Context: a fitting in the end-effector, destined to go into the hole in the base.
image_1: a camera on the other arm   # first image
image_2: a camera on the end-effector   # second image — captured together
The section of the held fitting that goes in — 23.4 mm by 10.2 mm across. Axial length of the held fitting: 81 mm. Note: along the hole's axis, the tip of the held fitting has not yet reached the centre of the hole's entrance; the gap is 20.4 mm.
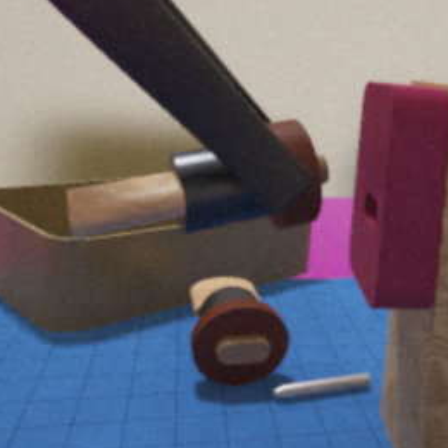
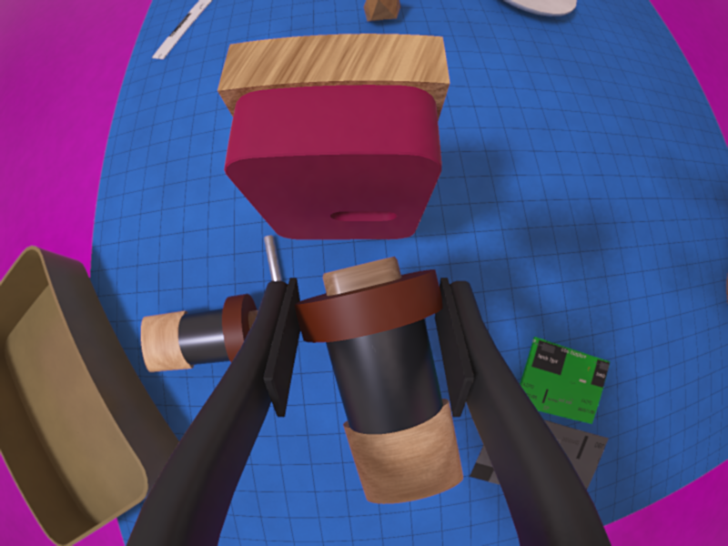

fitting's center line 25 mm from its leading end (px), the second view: (378, 343)
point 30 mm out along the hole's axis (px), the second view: (363, 301)
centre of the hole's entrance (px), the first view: (370, 209)

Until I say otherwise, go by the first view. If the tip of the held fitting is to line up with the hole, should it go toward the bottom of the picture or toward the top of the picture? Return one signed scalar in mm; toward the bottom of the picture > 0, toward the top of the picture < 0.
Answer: 14

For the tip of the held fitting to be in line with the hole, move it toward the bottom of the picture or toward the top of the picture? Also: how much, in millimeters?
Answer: 14 mm down

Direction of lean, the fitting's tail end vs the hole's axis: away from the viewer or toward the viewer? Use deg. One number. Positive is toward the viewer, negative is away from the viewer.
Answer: 12

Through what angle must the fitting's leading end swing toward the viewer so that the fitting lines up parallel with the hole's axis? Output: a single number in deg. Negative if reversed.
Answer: 12
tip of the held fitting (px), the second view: (358, 264)
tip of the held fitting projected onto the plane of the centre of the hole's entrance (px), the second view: (359, 201)
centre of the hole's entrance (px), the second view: (363, 216)
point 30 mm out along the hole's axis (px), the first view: (288, 206)

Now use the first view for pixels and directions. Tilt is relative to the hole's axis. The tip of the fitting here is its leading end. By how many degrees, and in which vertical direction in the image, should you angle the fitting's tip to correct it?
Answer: 14° down
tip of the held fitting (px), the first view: (318, 166)

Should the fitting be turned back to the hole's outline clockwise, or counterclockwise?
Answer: clockwise
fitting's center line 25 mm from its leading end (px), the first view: (250, 179)
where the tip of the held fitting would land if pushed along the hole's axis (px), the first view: (373, 170)
